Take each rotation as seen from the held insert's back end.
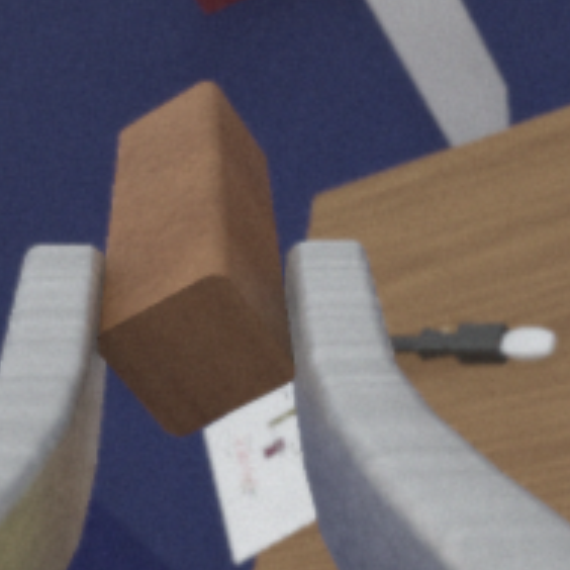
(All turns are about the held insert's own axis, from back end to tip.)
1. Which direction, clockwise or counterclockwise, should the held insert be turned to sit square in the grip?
Clockwise
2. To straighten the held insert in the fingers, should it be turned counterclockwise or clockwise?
Clockwise
